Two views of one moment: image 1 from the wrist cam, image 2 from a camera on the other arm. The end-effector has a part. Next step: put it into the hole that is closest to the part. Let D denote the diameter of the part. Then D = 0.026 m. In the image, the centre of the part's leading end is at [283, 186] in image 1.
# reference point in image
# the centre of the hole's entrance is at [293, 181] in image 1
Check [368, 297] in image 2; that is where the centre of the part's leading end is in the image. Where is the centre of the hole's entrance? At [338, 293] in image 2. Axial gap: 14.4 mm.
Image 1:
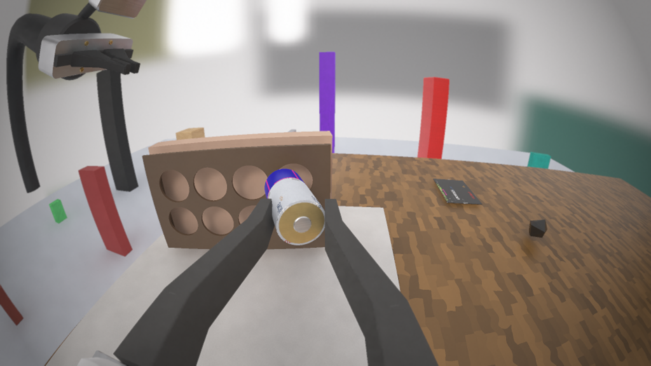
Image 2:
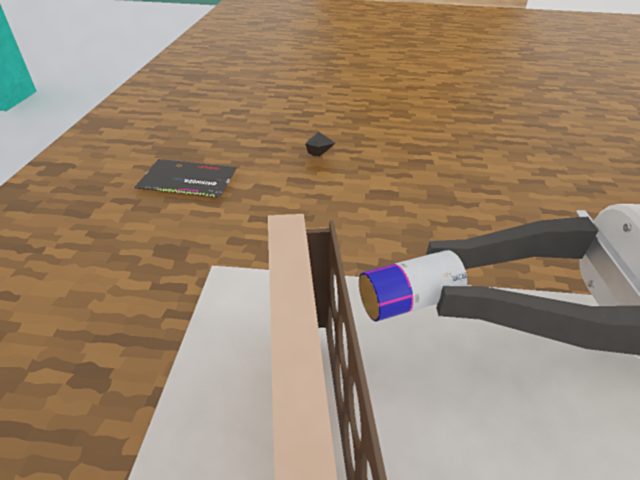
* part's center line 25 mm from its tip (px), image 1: [291, 202]
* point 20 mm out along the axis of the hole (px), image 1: [292, 193]
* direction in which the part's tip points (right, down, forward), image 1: [-0.33, -0.35, 0.88]
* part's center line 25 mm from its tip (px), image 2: [411, 285]
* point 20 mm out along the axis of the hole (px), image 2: [375, 290]
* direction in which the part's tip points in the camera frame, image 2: [-0.94, 0.22, -0.26]
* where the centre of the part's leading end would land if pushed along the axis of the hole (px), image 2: [340, 299]
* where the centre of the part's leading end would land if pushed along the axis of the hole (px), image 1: [284, 178]

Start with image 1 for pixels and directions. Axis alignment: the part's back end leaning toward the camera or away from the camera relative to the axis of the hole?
toward

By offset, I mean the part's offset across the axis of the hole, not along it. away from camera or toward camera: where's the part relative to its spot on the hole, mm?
toward camera, 1.5 mm

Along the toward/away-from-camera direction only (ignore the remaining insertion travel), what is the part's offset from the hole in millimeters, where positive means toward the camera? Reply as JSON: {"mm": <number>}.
{"mm": 1.5}

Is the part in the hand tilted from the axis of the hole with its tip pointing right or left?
left

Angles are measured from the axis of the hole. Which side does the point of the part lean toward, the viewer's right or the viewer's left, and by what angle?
The viewer's left, 13.5°

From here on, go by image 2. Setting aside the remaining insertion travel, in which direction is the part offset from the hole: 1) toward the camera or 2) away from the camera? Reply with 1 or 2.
1

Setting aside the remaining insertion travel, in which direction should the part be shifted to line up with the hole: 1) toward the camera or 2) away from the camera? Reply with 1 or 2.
2
